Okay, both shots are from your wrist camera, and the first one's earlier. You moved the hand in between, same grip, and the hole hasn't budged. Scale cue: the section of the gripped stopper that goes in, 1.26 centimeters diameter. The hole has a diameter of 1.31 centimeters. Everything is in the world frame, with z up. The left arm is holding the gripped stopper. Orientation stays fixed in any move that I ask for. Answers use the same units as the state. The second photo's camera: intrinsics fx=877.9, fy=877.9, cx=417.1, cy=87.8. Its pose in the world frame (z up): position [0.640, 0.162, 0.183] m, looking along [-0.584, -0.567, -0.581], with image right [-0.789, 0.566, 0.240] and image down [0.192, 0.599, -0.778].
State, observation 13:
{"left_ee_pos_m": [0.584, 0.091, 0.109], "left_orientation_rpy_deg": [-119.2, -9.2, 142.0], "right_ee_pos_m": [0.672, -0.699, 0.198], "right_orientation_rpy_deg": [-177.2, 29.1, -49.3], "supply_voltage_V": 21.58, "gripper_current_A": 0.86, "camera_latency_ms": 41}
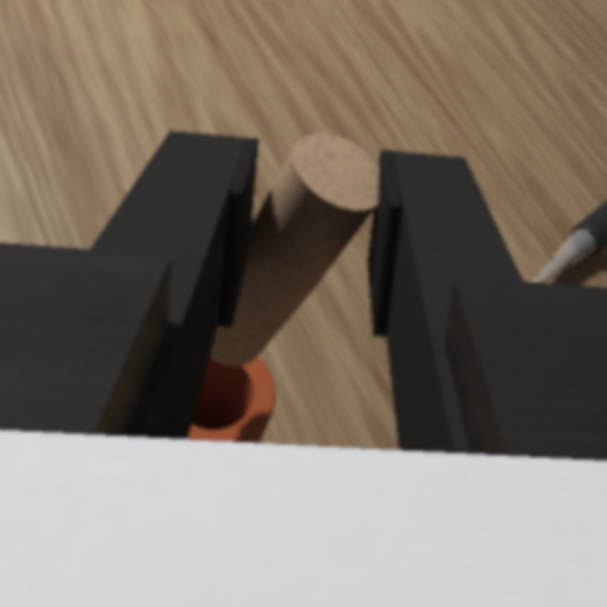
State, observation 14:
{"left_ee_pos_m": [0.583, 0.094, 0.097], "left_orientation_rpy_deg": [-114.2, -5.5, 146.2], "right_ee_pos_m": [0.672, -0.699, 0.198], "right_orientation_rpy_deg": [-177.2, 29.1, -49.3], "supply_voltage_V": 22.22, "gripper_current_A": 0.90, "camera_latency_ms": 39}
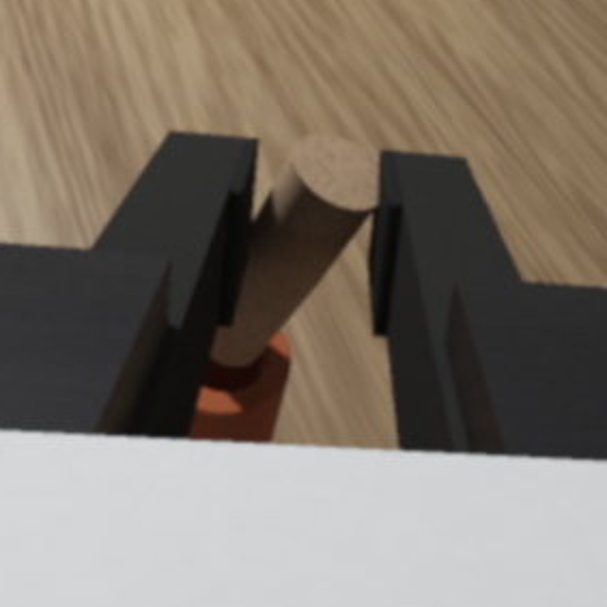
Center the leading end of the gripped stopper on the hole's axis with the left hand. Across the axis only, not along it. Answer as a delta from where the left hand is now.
[0.001, 0.001, 0.000]

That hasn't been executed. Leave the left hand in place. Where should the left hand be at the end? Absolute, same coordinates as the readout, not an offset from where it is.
[0.583, 0.094, 0.097]
